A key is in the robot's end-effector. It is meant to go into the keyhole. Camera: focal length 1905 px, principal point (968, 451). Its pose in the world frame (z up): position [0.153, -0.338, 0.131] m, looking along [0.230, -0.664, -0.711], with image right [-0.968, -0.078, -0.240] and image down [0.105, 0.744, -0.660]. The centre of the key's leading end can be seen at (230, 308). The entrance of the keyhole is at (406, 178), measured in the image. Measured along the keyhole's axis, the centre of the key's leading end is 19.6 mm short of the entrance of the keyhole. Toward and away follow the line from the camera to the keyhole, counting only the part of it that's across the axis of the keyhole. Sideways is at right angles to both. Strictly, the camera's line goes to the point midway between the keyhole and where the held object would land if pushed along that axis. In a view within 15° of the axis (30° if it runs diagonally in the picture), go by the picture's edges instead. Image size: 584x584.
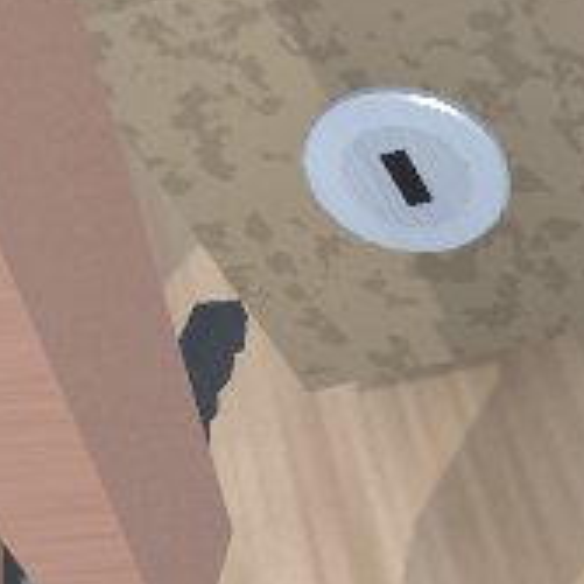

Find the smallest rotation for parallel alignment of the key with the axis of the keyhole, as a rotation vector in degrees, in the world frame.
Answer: [-2, 0, 2]
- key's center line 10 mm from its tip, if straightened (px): (204, 387)
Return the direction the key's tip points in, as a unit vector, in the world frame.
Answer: [0.09, -0.99, -0.04]
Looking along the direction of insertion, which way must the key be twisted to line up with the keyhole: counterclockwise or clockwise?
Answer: counterclockwise
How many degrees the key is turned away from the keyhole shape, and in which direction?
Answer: 11° clockwise
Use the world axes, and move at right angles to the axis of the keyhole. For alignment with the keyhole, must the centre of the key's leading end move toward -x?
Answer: yes
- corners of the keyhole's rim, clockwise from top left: (378, 154), (404, 148), (434, 200), (409, 206)
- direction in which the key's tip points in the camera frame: [0.00, -0.70, 0.71]
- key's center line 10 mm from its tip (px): (198, 384)
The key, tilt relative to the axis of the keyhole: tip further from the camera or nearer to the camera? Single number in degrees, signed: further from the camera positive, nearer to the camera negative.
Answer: 1
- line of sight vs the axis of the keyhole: 40°
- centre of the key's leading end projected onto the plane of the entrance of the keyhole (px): (275, 171)
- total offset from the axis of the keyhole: 12 mm
